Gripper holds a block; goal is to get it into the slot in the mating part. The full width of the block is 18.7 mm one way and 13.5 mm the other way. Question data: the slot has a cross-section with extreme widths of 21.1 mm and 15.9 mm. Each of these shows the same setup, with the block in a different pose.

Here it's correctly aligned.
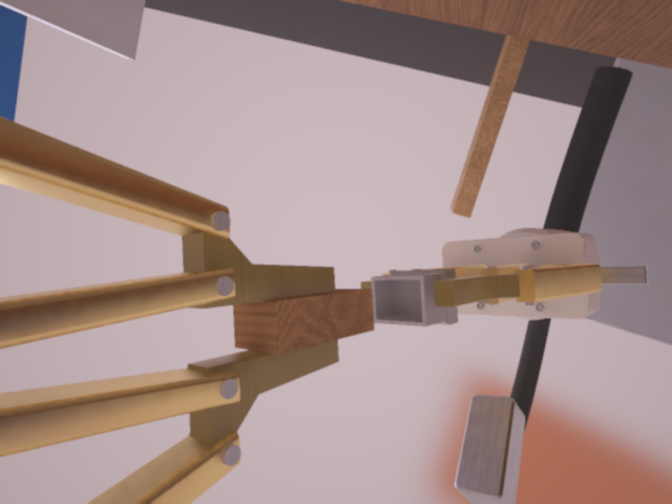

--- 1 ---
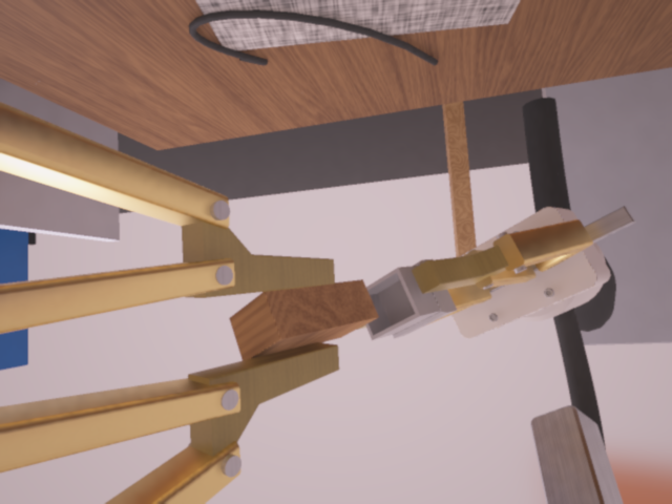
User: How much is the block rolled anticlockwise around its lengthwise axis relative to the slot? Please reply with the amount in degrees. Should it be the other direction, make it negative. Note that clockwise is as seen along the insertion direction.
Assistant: 0

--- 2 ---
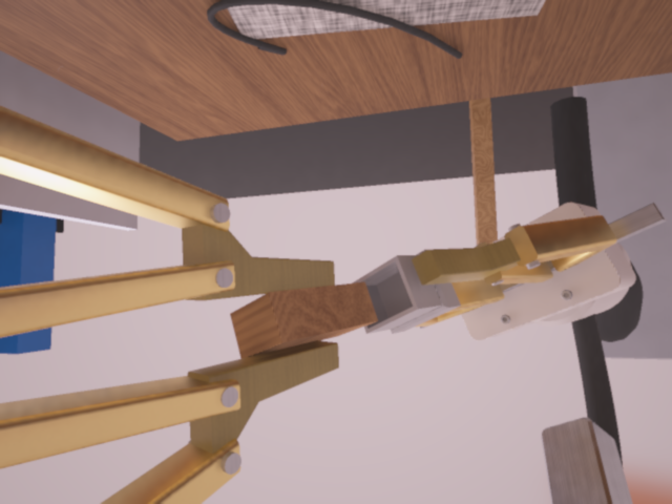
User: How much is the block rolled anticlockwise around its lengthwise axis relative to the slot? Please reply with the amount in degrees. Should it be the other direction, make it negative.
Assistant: -4

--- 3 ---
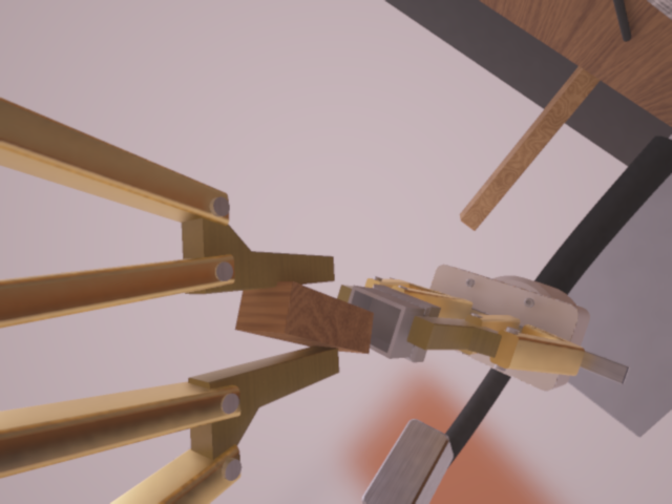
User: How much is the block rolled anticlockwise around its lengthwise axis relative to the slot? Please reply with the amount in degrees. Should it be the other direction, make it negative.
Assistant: 19

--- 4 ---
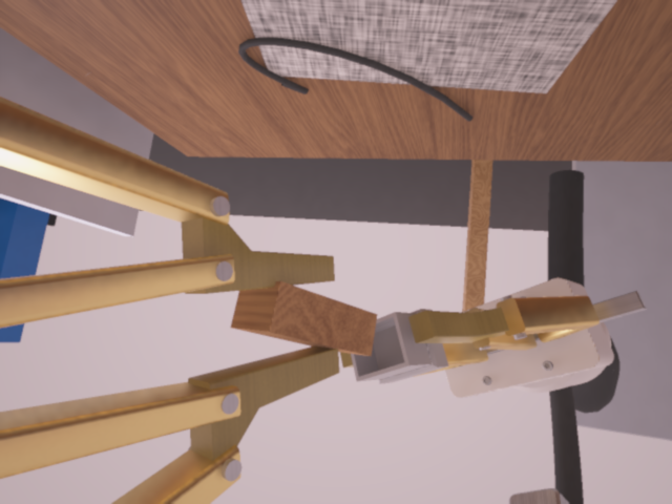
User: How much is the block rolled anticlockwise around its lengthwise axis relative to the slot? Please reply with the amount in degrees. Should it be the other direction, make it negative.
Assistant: -20

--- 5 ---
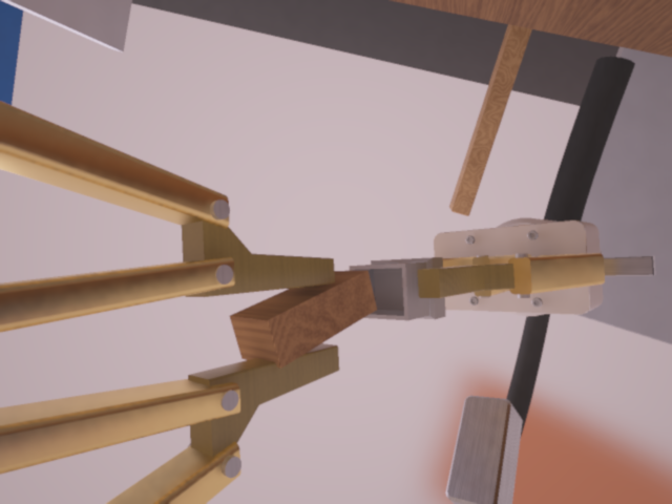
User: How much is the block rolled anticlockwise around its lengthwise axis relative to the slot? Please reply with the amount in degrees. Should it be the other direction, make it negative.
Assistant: 0

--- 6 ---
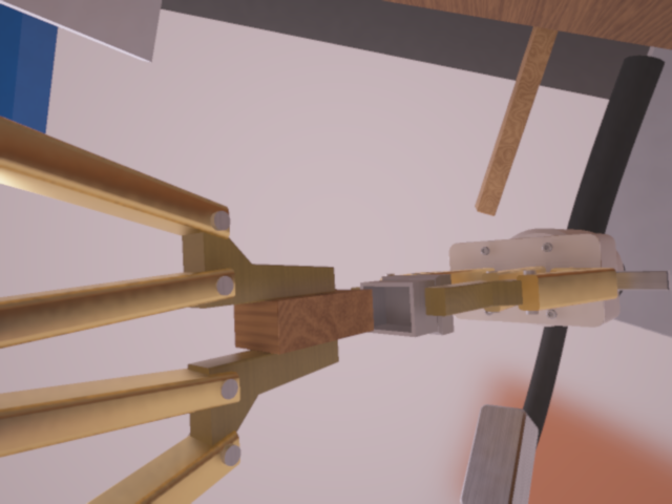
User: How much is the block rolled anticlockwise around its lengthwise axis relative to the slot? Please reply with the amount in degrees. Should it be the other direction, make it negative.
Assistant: 0

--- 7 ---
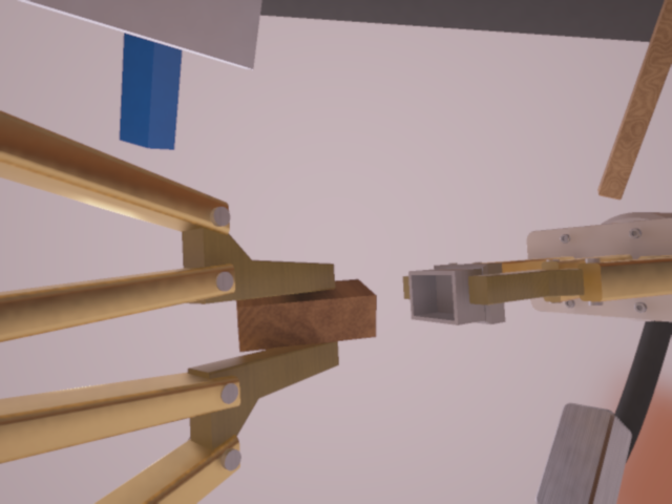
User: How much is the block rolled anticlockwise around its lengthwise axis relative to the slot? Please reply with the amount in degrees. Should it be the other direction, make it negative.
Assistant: -13
